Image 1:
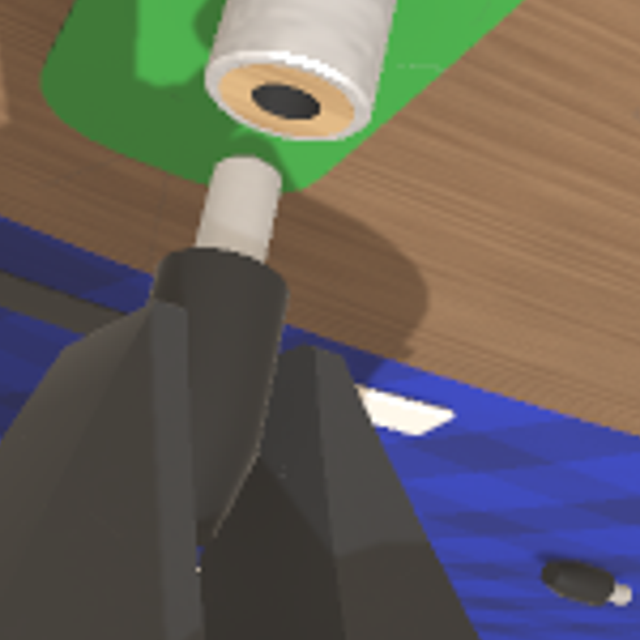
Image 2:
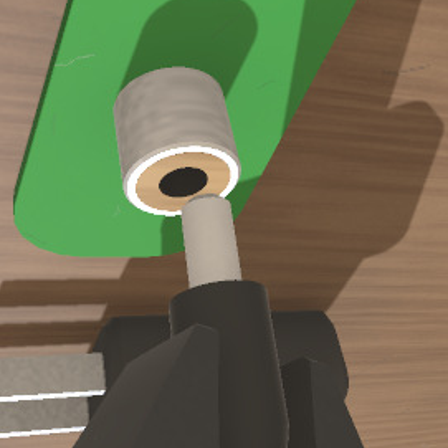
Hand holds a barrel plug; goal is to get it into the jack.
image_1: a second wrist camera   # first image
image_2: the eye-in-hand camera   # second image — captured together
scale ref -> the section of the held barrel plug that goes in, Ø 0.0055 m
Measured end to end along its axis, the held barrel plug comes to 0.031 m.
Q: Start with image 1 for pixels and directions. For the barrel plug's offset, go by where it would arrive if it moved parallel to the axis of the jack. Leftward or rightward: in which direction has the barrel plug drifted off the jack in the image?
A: Leftward
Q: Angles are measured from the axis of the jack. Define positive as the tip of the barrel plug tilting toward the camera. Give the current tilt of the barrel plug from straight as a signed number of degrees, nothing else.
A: -10
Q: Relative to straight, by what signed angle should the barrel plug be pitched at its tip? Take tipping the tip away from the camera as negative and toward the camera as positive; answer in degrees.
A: +10°
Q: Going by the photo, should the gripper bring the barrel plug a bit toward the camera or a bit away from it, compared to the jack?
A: A bit toward the camera, 3.2 mm.
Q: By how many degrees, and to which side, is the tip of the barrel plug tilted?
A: 2° to the left
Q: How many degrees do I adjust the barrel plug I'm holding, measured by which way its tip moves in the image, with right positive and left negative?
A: 2°
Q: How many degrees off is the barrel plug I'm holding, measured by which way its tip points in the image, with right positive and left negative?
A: -2°
